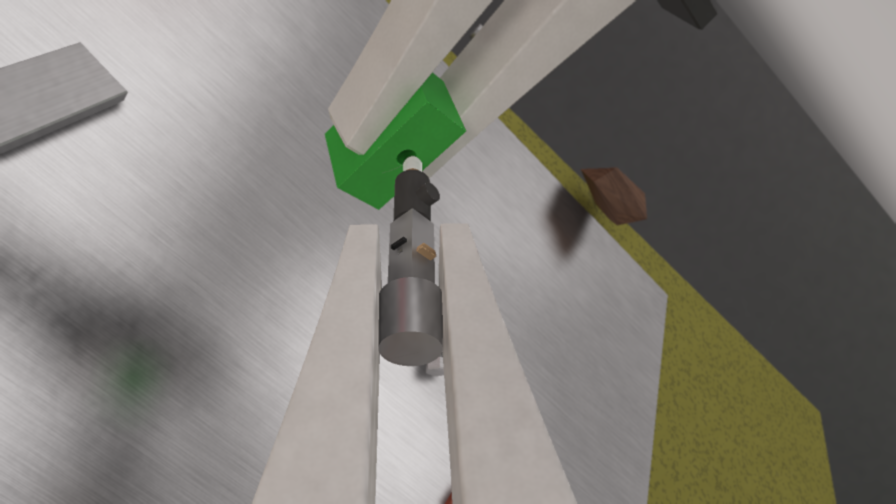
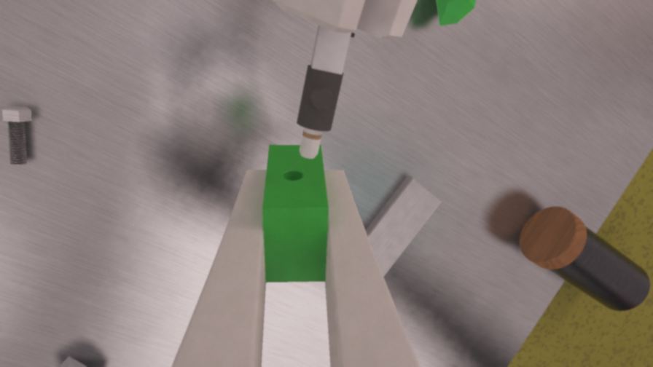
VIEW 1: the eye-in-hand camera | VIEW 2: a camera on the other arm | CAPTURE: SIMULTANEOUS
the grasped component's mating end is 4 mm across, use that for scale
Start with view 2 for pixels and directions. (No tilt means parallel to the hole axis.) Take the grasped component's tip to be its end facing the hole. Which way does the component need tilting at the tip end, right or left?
Right
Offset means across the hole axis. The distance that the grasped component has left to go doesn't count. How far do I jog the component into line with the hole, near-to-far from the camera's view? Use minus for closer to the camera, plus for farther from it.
+3.0 mm
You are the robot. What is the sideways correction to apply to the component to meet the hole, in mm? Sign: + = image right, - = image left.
-3.2 mm
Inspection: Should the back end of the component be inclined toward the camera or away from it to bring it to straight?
The back end should be inclined 9.3° toward the camera.
